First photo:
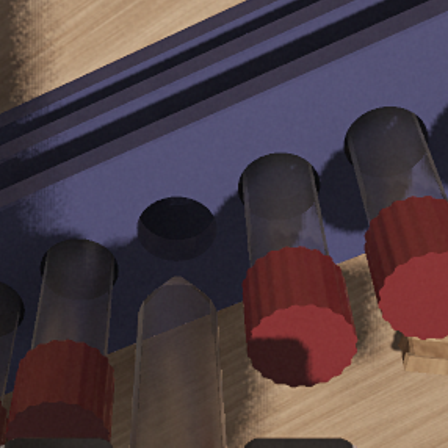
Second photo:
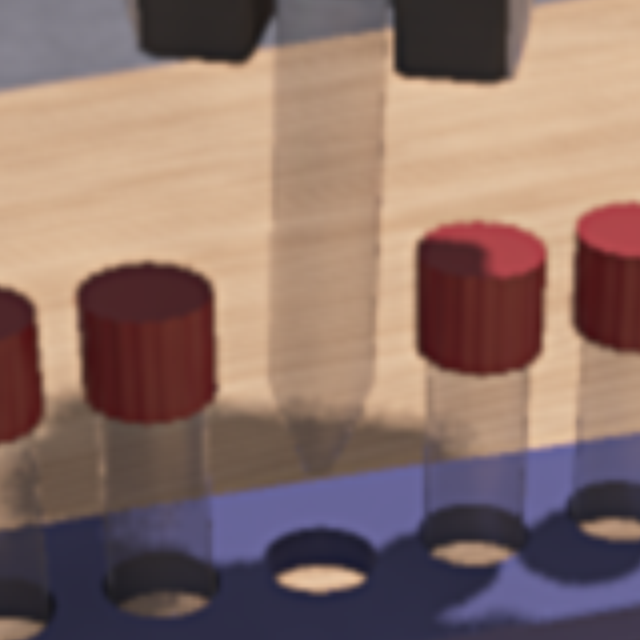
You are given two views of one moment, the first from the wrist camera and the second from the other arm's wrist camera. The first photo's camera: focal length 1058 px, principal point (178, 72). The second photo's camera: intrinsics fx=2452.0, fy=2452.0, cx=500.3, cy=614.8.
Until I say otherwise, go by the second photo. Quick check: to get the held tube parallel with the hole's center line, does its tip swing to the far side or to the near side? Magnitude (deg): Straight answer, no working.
far side, 11°
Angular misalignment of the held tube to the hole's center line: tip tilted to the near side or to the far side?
near side
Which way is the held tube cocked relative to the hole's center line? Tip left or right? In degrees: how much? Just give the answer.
left, 2°
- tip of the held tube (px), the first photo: (177, 284)
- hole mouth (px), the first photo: (176, 229)
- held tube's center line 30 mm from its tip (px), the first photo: (178, 420)
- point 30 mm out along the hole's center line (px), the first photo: (176, 383)
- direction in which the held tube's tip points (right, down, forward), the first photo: [0.00, -0.30, 0.95]
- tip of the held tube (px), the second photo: (318, 471)
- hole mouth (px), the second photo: (320, 557)
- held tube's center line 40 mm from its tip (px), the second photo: (330, 55)
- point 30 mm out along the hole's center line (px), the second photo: (316, 286)
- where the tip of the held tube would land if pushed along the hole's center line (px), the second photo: (319, 563)
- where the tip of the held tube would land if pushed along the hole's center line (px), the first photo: (177, 235)
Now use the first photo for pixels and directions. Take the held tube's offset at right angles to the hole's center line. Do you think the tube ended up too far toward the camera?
No
